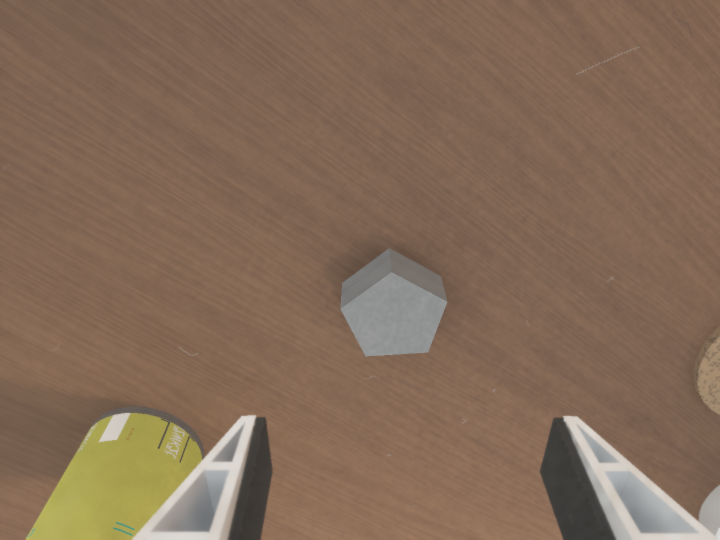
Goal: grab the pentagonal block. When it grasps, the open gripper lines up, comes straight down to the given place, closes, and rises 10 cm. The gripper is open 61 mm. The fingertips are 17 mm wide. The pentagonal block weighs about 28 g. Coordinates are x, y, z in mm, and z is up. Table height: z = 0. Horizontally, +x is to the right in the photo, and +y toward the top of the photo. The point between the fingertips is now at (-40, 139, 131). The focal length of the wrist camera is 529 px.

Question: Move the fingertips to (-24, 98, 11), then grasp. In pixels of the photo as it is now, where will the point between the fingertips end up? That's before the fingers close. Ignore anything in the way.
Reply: (419, 297)

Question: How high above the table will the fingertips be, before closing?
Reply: 11 mm

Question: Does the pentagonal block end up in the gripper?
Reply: No

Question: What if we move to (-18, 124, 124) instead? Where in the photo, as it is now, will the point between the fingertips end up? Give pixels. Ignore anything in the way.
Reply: (493, 461)
